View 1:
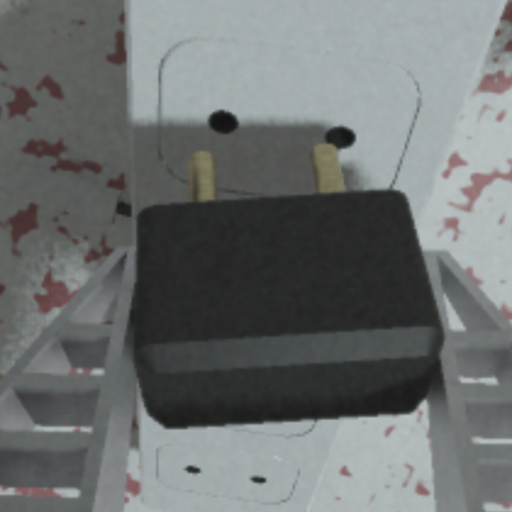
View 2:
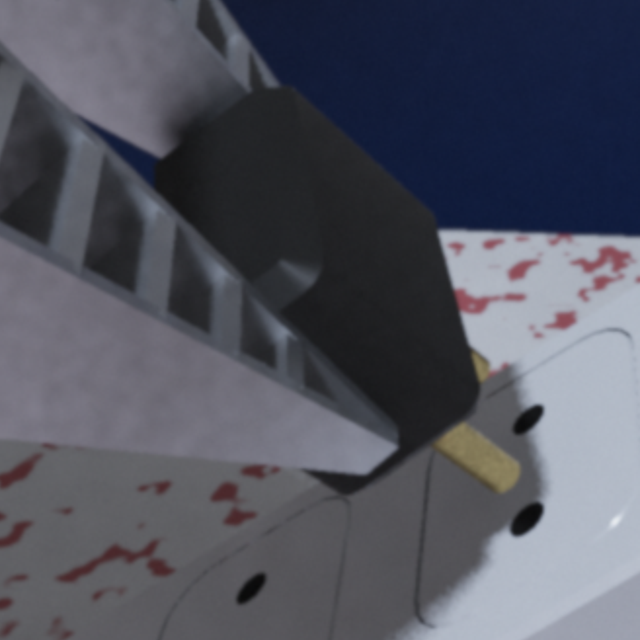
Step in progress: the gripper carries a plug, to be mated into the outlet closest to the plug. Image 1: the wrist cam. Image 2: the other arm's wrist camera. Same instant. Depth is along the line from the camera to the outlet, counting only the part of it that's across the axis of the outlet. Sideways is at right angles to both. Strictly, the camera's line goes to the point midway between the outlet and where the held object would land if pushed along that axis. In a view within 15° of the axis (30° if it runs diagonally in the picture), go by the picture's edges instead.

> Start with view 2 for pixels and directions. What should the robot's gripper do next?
Tilt the plug's rear end 4° up in the image and 9° farther from the camera, pivoting on its tip. Roll it 7° clockwise, as seen from its rear end. Shift the plug 0.8 mm down in the image and 2.4 mm closer to the camera. Then push it straight in.
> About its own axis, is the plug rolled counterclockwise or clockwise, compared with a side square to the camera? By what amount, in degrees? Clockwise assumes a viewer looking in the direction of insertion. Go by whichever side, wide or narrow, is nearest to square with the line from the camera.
clockwise, 23°
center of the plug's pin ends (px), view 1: (262, 155)
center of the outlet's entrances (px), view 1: (281, 130)
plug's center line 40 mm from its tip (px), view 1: (288, 381)
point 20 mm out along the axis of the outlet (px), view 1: (271, 222)
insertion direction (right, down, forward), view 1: [0.13, -0.74, 0.66]
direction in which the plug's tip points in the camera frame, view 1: [-0.04, -0.75, 0.66]
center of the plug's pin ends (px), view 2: (492, 425)
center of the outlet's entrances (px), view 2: (527, 467)
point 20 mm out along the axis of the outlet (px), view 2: (411, 360)
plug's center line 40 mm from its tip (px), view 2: (227, 219)
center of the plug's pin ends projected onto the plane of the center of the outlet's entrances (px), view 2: (525, 455)
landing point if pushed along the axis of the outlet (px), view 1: (265, 129)
